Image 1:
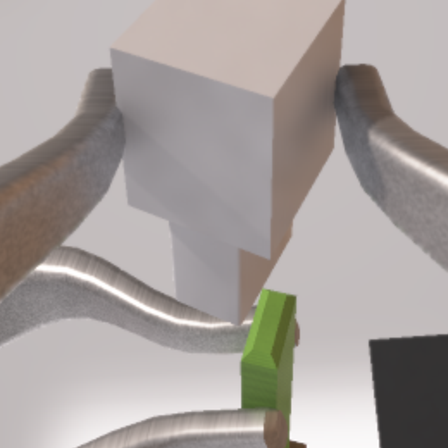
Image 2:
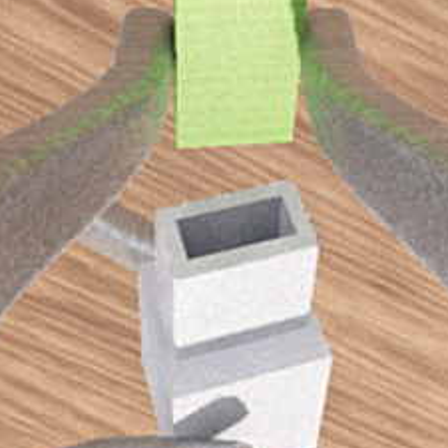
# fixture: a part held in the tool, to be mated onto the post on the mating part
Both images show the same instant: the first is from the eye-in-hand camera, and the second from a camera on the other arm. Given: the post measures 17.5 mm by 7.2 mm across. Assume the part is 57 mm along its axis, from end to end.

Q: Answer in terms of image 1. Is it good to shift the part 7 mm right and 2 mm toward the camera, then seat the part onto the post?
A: Not yet. Twist the part 11° counterclockwise, as seen from its back end. Then make that move, and push it straight on.
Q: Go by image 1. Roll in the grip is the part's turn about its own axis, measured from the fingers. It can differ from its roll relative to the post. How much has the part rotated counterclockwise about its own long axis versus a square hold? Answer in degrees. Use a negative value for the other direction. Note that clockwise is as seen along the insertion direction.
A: -27
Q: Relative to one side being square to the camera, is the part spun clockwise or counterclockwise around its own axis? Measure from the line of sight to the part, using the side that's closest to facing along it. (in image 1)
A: Clockwise
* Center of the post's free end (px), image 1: (269, 321)
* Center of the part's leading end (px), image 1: (235, 265)
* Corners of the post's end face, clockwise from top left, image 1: (269, 291), (286, 295), (270, 354), (252, 349)
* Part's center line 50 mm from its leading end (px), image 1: (232, 58)
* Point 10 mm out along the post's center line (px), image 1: (270, 289)
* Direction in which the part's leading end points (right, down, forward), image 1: [0.02, 0.80, 0.60]
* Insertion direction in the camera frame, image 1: [0.02, 0.80, 0.60]
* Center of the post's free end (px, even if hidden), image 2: (232, 134)
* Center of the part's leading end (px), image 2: (236, 226)
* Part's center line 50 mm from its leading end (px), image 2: (227, 384)
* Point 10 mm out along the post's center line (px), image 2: (230, 174)
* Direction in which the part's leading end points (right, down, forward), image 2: [0.03, -0.76, -0.65]
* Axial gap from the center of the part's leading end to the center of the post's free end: 14 mm
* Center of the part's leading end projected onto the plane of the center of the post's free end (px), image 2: (239, 169)
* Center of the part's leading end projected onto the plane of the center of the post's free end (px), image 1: (236, 312)
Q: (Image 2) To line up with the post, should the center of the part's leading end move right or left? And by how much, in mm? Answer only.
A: Left, 1 mm
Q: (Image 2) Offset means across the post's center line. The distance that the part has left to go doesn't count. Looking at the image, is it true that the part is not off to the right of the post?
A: No
